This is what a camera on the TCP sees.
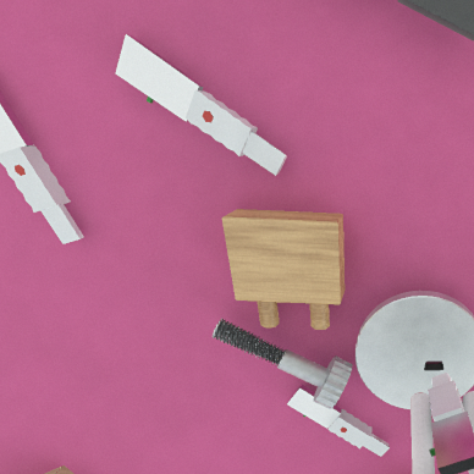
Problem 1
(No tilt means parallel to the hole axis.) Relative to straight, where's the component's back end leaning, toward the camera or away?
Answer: It's leaning toward the camera.

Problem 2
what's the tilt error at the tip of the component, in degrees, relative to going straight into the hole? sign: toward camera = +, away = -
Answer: -7°

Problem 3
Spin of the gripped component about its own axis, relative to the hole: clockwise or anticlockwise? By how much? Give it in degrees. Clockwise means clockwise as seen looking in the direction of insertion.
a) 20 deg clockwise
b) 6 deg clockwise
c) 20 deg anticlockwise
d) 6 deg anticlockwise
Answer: c

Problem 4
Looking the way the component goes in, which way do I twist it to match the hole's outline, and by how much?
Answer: Clockwise, 20°

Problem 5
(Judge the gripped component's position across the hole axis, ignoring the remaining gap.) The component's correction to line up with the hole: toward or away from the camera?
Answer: Away

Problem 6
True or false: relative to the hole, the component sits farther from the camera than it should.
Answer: False
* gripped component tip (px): (440, 379)
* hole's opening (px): (433, 365)
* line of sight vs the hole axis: 31 deg
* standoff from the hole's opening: 16.8 mm
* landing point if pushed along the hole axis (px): (436, 354)
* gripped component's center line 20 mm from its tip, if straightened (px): (446, 416)
